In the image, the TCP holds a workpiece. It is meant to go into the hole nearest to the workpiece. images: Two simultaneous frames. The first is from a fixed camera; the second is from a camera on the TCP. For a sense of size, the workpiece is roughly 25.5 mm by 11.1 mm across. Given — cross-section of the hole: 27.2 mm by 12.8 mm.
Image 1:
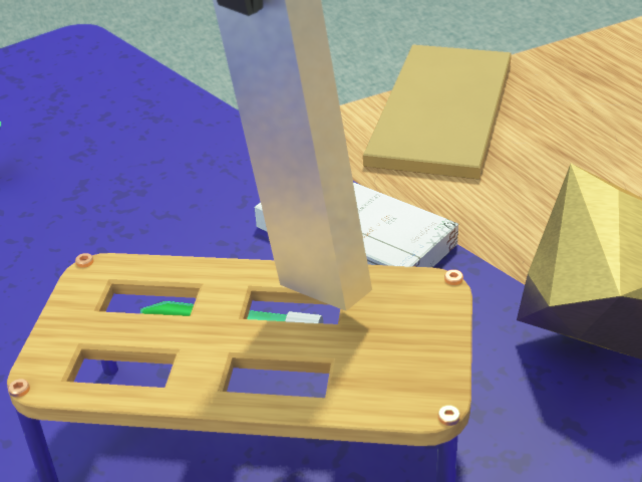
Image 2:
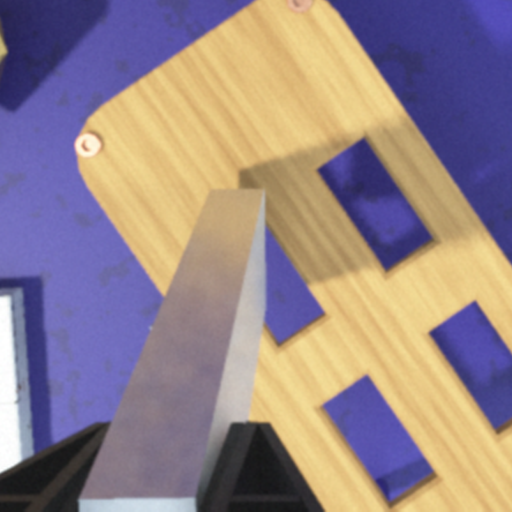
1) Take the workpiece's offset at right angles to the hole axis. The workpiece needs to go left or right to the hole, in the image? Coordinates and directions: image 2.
Right
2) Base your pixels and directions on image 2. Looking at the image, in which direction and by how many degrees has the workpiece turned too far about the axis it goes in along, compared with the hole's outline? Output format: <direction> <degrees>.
clockwise 34.4
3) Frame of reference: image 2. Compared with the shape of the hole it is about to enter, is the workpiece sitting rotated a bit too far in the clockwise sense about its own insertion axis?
Yes
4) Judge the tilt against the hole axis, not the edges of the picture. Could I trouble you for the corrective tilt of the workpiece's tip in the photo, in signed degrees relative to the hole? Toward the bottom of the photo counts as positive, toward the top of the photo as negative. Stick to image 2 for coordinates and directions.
+8.9°
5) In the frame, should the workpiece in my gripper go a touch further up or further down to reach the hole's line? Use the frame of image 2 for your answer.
down
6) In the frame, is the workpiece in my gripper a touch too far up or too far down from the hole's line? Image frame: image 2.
up
